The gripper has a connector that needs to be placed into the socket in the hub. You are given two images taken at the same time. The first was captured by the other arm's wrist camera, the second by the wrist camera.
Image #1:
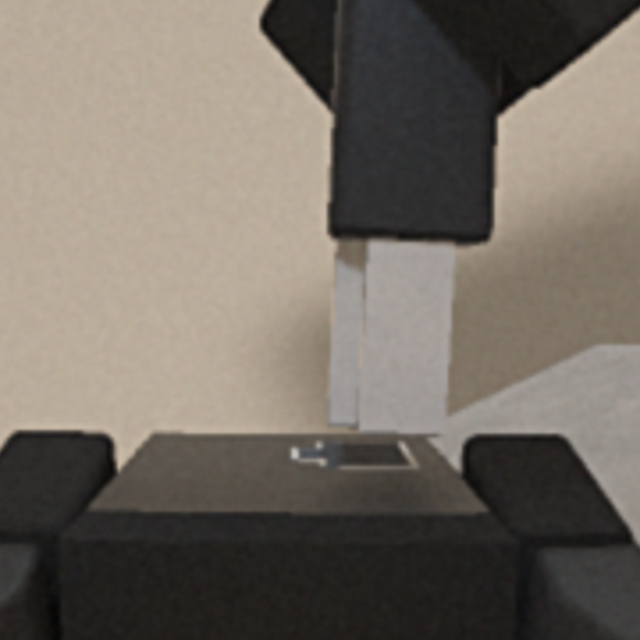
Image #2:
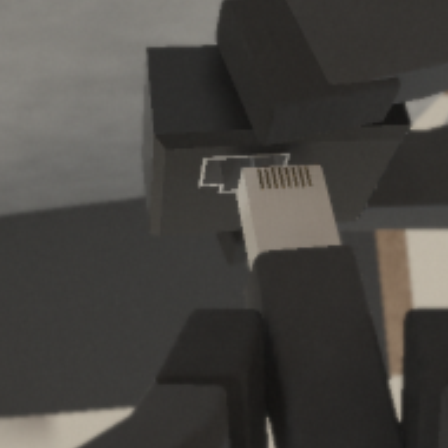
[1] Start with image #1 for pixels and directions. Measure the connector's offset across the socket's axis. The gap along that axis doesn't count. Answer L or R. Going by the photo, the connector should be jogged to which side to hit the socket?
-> L
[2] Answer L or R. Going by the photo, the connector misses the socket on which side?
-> R
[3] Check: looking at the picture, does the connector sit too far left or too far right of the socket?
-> Too far right
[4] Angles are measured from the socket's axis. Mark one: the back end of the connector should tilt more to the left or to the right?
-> left
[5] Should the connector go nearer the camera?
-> No
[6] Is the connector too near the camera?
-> Yes
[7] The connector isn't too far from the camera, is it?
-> No, it isn't.
